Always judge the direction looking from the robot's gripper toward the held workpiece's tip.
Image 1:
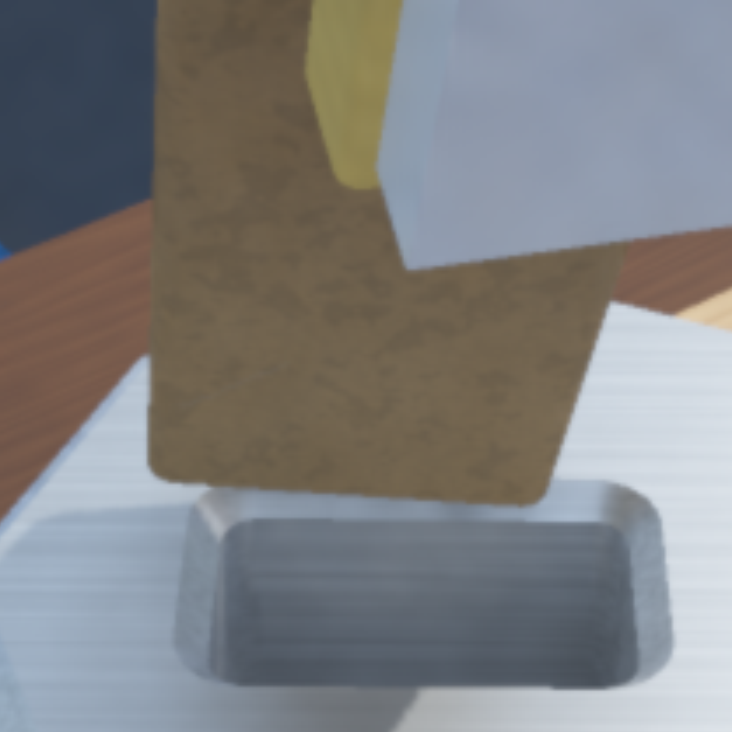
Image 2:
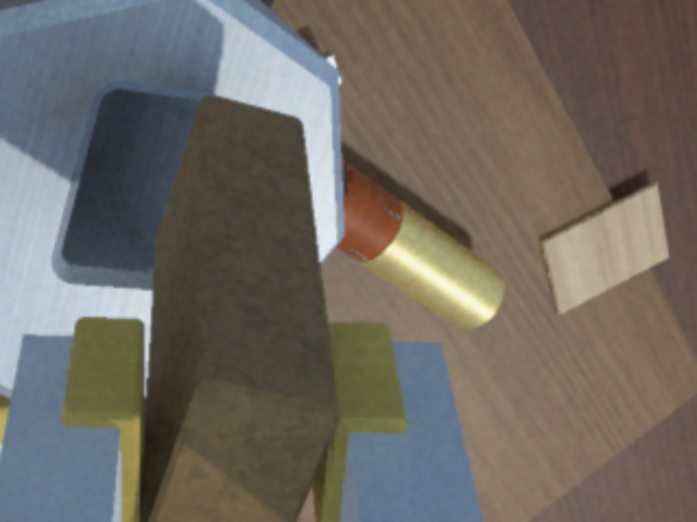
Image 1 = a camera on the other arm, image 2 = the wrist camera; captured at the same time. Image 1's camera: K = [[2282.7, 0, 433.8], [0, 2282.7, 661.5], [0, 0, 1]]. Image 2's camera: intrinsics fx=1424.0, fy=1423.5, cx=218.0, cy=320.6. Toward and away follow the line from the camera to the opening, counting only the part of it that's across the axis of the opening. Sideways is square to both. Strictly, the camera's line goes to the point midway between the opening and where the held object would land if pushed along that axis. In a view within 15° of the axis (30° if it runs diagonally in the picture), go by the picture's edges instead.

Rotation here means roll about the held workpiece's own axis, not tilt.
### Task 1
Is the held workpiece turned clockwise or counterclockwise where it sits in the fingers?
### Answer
clockwise
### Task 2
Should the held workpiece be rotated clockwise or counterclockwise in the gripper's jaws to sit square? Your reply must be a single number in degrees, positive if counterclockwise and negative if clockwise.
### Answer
15
